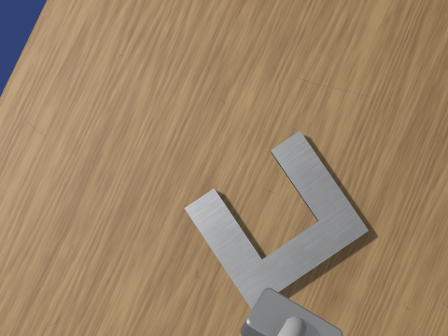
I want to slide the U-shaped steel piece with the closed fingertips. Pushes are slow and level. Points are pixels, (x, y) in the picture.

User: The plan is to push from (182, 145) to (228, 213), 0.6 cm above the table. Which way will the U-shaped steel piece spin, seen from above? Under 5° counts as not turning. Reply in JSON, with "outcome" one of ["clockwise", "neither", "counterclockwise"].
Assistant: {"outcome": "counterclockwise"}
